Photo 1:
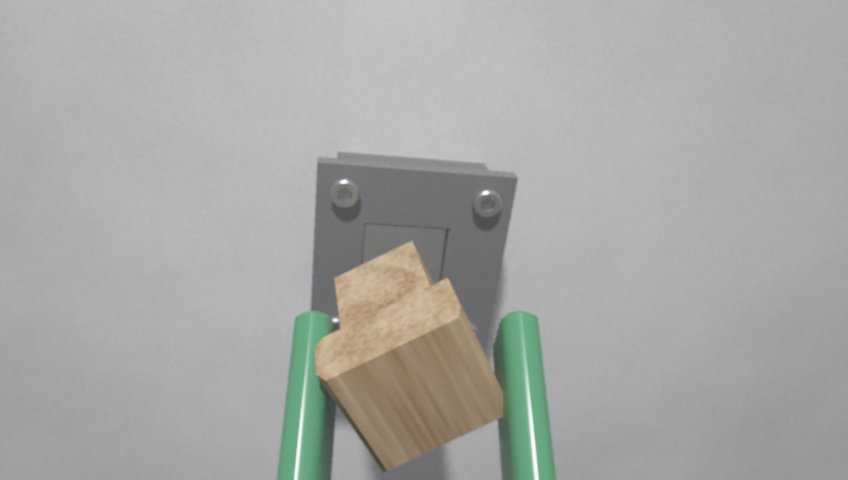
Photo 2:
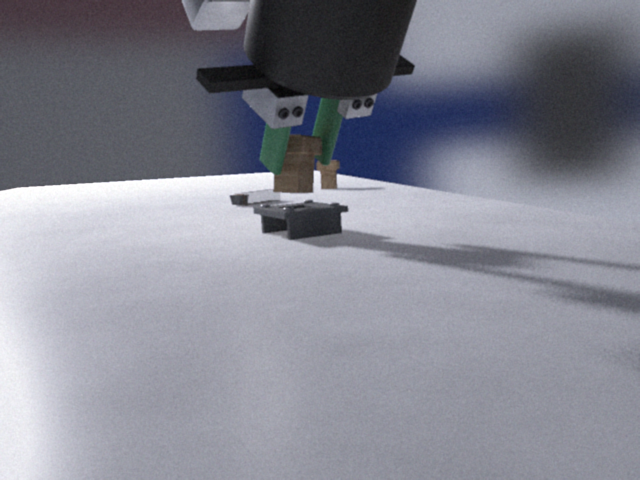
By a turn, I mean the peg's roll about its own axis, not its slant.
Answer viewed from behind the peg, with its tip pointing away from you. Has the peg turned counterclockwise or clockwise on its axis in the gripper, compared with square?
Counterclockwise
